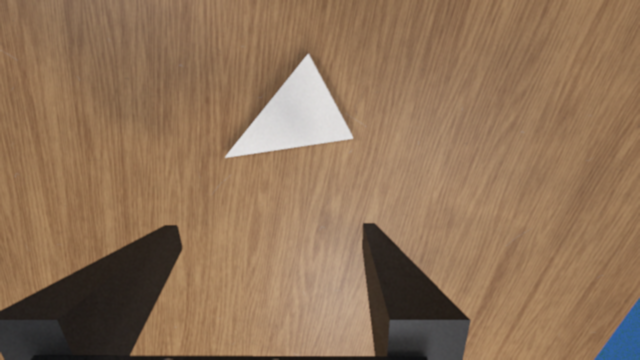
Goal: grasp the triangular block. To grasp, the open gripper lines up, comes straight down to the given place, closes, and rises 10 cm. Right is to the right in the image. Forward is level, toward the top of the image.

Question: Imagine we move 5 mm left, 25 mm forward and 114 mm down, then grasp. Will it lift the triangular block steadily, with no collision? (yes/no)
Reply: no
